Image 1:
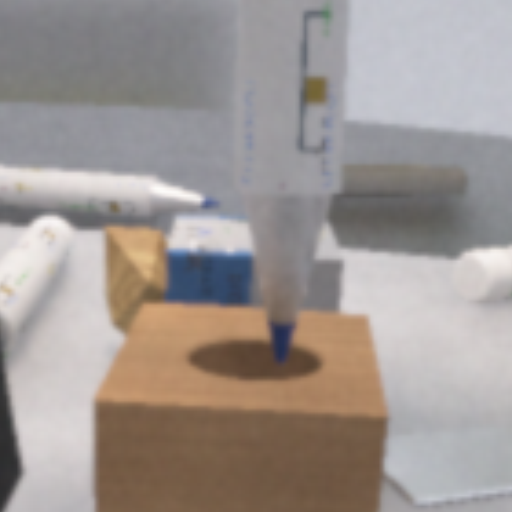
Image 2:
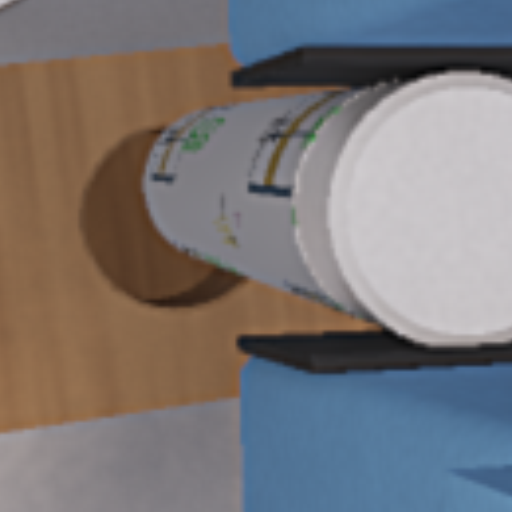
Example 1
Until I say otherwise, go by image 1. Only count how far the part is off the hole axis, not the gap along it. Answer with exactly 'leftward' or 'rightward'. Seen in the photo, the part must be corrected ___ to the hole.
leftward
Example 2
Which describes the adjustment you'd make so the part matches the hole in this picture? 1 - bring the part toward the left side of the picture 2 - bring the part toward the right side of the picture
1
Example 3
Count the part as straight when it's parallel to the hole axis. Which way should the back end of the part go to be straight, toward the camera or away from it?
Toward the camera, by 2°.
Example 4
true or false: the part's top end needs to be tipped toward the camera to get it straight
true
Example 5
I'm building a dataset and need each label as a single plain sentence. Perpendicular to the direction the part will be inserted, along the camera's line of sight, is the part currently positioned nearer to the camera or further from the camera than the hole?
It is positioned nearer to the camera.
